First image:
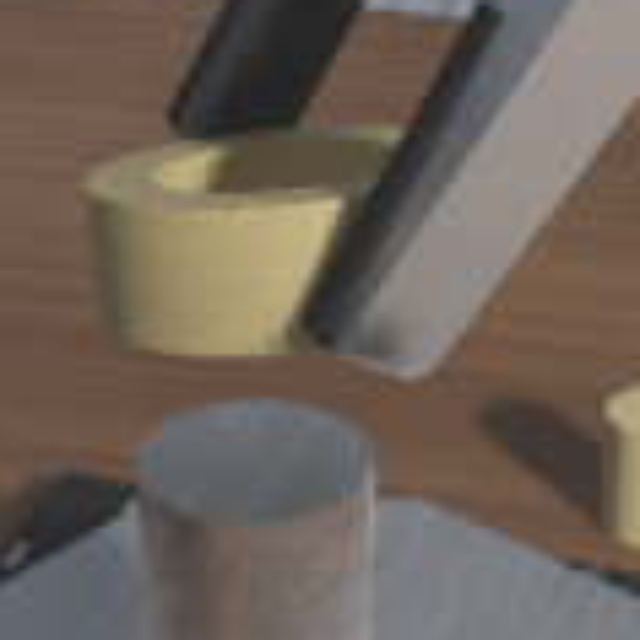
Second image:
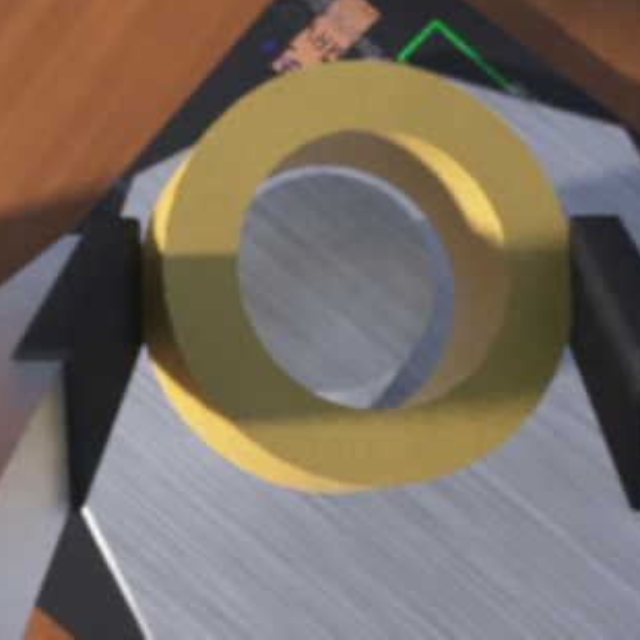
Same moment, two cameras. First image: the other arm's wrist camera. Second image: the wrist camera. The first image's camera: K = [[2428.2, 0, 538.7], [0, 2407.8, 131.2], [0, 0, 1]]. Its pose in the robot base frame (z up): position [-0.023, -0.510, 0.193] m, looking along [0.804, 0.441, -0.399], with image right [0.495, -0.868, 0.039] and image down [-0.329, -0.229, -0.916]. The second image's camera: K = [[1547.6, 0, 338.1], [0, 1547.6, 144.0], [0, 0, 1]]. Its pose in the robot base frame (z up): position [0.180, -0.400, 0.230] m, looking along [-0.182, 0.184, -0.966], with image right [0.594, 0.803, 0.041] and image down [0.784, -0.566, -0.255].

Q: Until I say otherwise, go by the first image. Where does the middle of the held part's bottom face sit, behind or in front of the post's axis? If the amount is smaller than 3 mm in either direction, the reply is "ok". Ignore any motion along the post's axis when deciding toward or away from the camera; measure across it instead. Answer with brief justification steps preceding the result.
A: Bottom at [292, 303], post at [255, 459]
Gap along the axis ≈ 18.1 mm
Pushed straight on, it lands at [292, 451]
Its miss has a component of 7.3 px away from the viewer
Scale that way ≈ 4.83 px/mm
Offset = 7.3 / 4.83 = 1.5 mm
Final answer: ok
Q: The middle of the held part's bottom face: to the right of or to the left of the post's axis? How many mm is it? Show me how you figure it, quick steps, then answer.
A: Bottom at [292, 303], post at [255, 459]
Gap along the axis ≈ 18.1 mm
Pushed straight on, it lands at [292, 451]
Its miss has a component of 37.1 px to the right
Scale that way ≈ 9.37 px/mm
Offset = 37.1 / 9.37 = 4.0 mm
Final answer: 4.0 mm right
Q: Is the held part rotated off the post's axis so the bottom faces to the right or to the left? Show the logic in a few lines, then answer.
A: Bottom at [292, 303]
10 mm back along its center line: [284, 211]
If it were straight, that would be at [291, 217]
The difference has a component of 7.6 px to the left
At about 9.71 px/mm, that's 7.6 / 9.71 = 0.8 mm
Its upper end leans asin(0.8 / 10) = 5° that way, so its bottom points to the right
Final answer: right
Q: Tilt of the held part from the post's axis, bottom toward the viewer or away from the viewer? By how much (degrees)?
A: 13° toward
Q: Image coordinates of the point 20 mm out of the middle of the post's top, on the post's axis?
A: [253, 294]
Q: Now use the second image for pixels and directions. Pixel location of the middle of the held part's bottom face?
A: [332, 292]
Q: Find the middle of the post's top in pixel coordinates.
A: [324, 281]
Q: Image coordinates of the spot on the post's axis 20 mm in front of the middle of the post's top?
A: [330, 247]
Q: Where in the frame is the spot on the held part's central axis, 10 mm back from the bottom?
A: [360, 275]
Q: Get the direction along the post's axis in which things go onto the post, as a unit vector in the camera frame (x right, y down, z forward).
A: [-0.04, 0.26, 0.97]
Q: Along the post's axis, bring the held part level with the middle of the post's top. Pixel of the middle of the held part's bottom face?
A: [326, 318]
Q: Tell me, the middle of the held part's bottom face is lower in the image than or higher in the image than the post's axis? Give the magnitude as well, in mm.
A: 4.2 mm lower
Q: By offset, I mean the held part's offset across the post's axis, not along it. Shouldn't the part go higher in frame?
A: Yes
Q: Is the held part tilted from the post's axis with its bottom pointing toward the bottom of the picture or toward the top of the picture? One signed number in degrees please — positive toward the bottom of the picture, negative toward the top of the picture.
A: 0
